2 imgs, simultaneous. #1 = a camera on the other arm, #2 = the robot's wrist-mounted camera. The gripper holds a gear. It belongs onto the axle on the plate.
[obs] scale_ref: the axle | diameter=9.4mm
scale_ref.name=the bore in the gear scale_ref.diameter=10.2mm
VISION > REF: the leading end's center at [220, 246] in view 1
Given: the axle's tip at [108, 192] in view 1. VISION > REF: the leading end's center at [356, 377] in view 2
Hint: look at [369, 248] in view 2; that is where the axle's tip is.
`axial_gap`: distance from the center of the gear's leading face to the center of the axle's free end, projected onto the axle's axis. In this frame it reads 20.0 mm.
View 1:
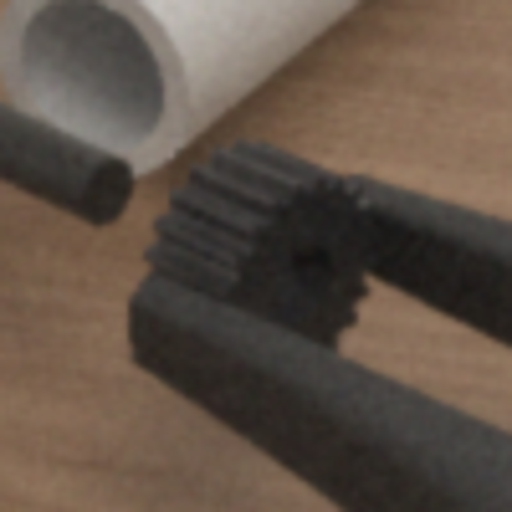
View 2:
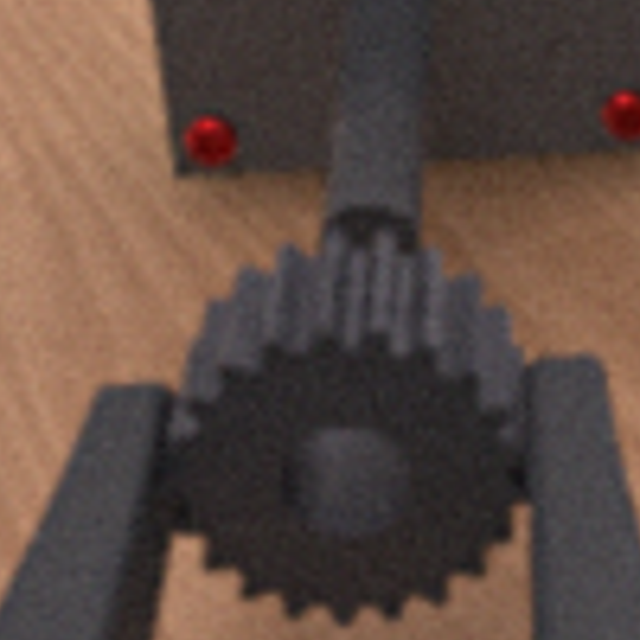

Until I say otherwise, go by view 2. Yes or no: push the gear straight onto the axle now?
Yes. It's lined up and straight, so push it straight on.
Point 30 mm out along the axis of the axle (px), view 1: [280, 274]
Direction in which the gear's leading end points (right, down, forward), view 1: [-0.70, -0.29, 0.65]
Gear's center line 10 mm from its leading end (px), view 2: [349, 453]
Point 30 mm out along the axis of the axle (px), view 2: [350, 453]
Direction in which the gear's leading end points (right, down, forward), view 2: [-0.04, -0.39, 0.92]
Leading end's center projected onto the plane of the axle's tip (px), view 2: [368, 248]
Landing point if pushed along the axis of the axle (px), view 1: [107, 192]
